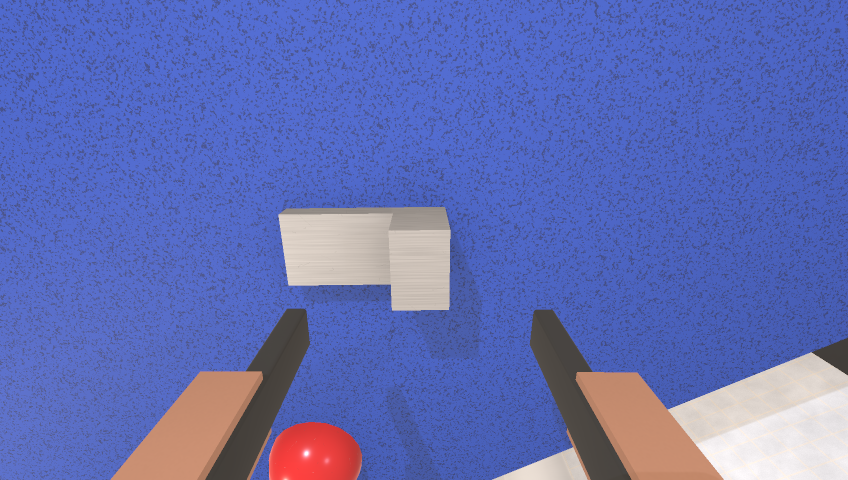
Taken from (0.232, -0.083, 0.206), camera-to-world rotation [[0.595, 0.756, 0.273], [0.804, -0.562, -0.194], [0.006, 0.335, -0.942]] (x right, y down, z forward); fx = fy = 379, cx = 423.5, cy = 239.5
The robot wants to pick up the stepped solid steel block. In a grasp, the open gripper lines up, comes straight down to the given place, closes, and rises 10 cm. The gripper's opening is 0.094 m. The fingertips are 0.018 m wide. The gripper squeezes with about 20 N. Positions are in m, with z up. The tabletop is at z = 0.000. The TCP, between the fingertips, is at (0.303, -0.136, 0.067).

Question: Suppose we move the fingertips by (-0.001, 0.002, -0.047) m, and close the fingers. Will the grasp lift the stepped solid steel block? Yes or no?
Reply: Yes

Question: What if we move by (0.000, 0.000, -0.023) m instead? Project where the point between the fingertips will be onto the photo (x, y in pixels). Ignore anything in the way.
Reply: (420, 300)

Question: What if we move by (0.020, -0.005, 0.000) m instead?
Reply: (439, 364)

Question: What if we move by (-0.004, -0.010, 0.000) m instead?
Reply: (394, 332)
